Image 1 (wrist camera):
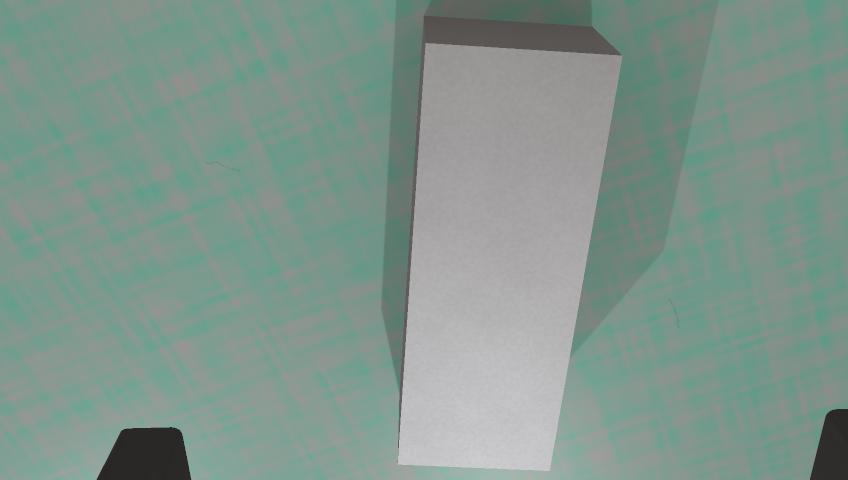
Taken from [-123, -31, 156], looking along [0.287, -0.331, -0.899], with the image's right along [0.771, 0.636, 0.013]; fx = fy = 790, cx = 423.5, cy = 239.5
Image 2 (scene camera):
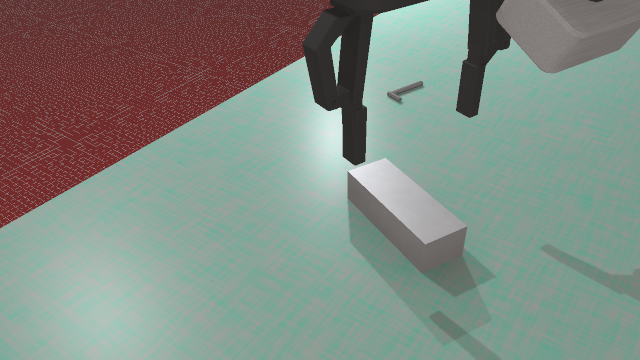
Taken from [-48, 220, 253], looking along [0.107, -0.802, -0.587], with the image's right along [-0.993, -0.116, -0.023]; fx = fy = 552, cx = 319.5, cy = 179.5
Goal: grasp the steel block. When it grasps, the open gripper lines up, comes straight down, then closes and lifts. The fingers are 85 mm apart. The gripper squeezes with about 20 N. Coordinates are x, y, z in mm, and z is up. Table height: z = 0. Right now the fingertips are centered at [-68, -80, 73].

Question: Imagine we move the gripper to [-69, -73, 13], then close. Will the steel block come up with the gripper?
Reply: Yes.

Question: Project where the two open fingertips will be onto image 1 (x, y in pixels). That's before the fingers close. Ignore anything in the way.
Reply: [276, 233] and [700, 221]
